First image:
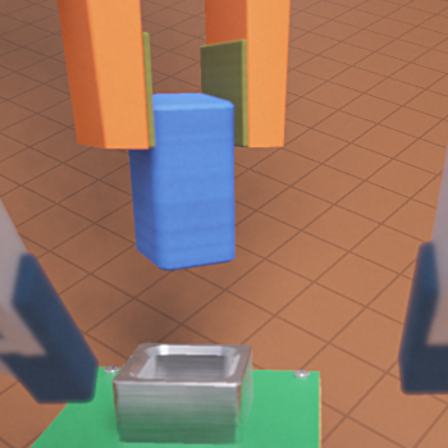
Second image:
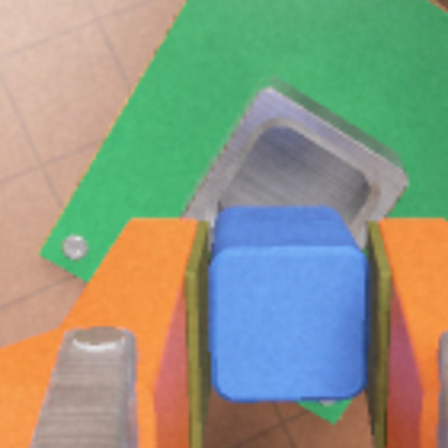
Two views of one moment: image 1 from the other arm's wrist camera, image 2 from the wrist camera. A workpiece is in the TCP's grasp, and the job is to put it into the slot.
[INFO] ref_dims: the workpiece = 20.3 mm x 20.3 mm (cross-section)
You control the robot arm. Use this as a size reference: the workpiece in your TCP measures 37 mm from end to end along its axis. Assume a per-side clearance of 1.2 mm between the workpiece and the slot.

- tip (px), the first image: (185, 255)
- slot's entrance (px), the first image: (186, 361)
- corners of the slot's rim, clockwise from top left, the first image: (152, 347), (235, 348), (225, 377), (132, 375)
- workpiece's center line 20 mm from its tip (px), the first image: (181, 173)
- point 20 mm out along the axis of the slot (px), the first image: (183, 285)
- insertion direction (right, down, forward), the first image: [-0.02, 0.93, 0.36]
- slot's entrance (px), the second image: (292, 204)
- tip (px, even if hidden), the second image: (278, 268)
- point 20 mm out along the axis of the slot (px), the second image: (292, 236)
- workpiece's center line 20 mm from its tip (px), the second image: (284, 297)
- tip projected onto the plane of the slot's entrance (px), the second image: (279, 221)
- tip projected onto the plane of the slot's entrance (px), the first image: (190, 356)
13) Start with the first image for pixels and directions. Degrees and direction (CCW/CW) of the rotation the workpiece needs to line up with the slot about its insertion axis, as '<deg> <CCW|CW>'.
32 CW
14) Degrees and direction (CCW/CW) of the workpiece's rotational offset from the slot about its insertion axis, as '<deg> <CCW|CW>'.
32 CCW
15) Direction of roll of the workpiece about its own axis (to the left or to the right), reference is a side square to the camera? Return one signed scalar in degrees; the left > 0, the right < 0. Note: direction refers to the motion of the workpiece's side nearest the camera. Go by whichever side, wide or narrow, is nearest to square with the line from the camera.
-22
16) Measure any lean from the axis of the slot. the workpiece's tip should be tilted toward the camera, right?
yes
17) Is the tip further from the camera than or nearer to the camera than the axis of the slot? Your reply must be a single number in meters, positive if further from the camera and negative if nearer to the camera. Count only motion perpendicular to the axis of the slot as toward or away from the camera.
0.0039
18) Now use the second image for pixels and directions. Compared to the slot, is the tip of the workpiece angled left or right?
Left.
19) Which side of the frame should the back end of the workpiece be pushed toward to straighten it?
Left
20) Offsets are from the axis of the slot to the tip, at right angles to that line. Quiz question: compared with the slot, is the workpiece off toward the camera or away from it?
Away from it
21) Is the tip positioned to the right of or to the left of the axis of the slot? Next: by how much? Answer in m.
left, 0.0022 m
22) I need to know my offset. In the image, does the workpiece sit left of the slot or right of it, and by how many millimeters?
Left of it, 2.2 mm
